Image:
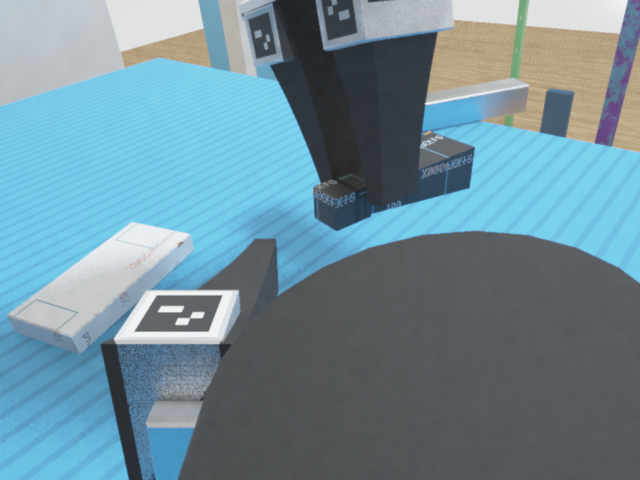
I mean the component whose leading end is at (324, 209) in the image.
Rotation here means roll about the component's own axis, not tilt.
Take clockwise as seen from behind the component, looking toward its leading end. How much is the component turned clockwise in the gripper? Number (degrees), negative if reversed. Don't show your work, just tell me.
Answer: -16
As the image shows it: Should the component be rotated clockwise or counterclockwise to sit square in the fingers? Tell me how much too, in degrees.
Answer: Counterclockwise, 16°
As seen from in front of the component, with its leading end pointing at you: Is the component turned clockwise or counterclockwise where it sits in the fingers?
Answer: Clockwise
